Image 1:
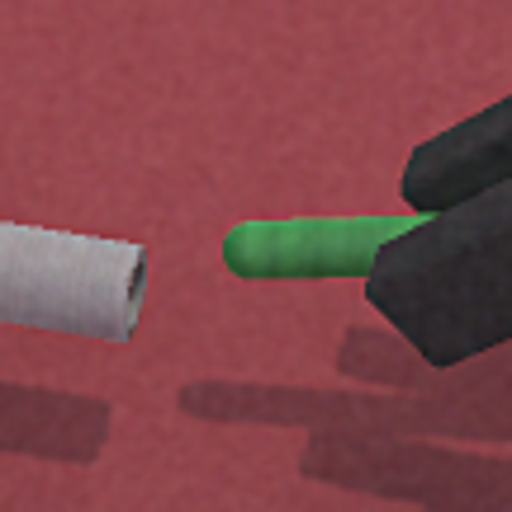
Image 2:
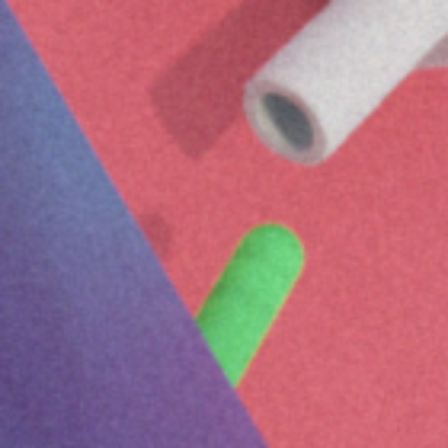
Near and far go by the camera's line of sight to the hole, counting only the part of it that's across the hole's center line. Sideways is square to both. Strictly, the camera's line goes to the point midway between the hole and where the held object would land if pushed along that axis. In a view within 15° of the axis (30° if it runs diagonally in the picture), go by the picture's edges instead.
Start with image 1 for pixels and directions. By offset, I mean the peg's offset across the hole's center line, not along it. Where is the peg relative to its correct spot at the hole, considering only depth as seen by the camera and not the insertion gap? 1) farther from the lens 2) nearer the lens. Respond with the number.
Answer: 1
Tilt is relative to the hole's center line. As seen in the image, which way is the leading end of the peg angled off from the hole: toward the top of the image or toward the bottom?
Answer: bottom
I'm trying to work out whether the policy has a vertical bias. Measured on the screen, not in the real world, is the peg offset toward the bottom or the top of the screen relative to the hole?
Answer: Top
